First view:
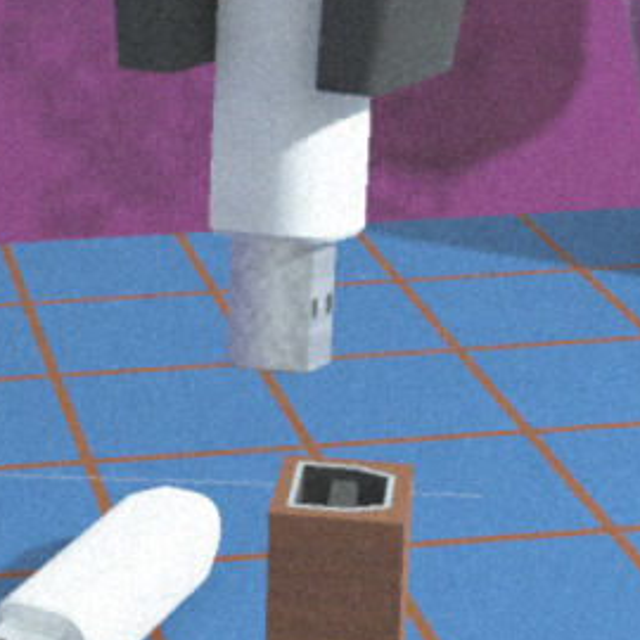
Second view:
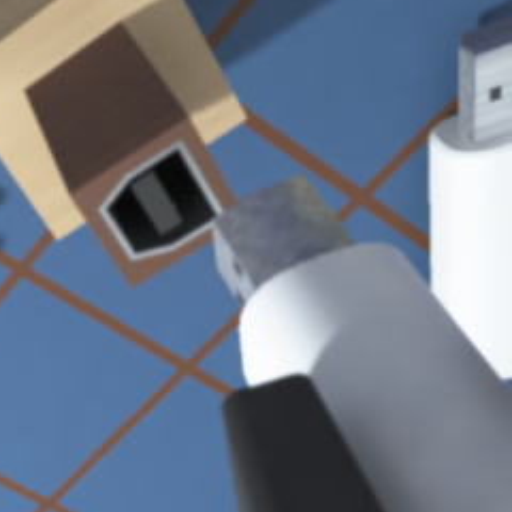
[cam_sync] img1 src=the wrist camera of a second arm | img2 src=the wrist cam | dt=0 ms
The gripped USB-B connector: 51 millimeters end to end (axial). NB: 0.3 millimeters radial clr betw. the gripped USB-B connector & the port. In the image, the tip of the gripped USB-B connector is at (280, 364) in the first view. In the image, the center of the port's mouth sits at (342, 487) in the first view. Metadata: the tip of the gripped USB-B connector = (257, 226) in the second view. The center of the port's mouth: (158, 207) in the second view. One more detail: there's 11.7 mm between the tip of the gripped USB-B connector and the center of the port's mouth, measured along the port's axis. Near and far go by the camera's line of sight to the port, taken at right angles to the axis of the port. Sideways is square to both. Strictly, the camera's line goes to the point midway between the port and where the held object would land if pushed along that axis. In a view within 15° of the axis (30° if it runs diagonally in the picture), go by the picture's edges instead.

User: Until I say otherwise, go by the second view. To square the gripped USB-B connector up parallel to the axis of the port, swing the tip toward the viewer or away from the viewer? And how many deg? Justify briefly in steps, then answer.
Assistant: Tip at (257, 226)
30 mm back along its center line: (436, 491)
If it were straight, that would be at (407, 440)
The difference has a component of 65.8 px away from the viewer
At about 10.89 px/mm, that's 65.8 / 10.89 = 6.0 mm
Its rear end leans asin(6.0 / 30) = 12° that way, so its tip points toward the viewer
=> away, 12°

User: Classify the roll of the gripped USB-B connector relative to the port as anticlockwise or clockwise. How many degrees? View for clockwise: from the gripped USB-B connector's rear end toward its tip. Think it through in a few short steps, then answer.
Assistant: Across its tip, its midline runs from (213, 242) to (302, 209)
Matched to the port, that would run from (216, 250) to (300, 200)
So it's rolled about 16° clockwise
=> clockwise, 16°
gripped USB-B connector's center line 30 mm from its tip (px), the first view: (295, 29)
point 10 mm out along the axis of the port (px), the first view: (346, 386)
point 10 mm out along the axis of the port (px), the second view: (187, 257)
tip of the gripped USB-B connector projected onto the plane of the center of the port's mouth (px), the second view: (217, 168)
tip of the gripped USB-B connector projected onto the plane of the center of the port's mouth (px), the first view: (277, 483)

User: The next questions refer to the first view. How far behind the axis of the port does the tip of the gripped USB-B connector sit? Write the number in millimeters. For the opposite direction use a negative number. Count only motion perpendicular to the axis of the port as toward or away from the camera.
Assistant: 0.3
